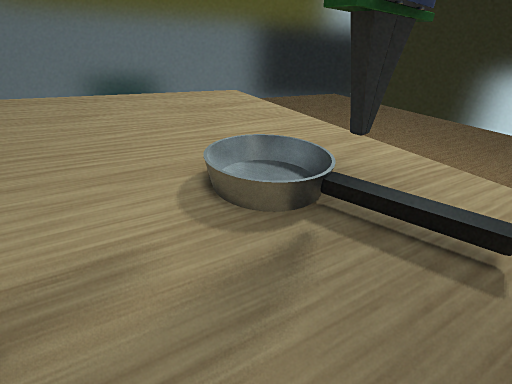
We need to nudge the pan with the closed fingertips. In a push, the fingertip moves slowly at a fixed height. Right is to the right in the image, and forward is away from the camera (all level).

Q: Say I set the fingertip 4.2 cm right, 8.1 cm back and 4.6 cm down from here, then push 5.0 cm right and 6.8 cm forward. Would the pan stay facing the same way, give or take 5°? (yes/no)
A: no
